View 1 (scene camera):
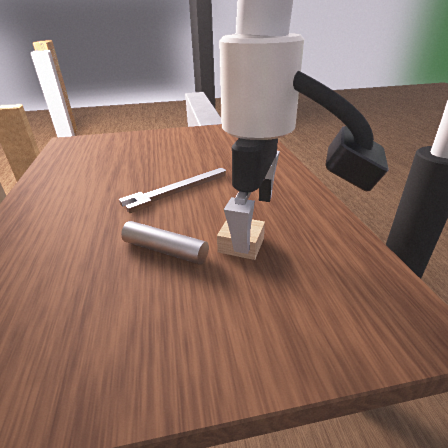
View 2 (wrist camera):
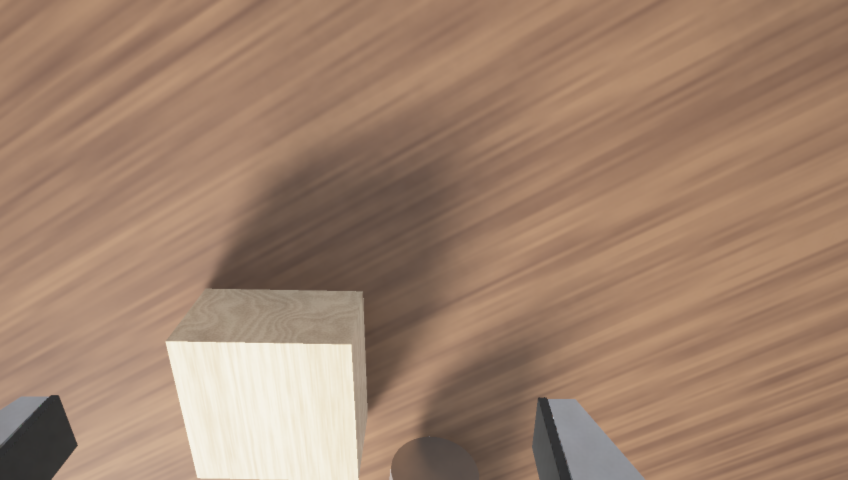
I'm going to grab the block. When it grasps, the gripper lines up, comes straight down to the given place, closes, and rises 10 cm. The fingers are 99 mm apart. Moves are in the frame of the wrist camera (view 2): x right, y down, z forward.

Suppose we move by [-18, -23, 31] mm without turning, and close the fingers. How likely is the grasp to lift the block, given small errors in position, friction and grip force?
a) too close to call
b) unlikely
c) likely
a

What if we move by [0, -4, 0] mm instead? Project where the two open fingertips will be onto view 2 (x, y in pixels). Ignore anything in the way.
[70, 403] and [534, 405]

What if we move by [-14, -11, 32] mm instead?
[95, 339] and [457, 341]
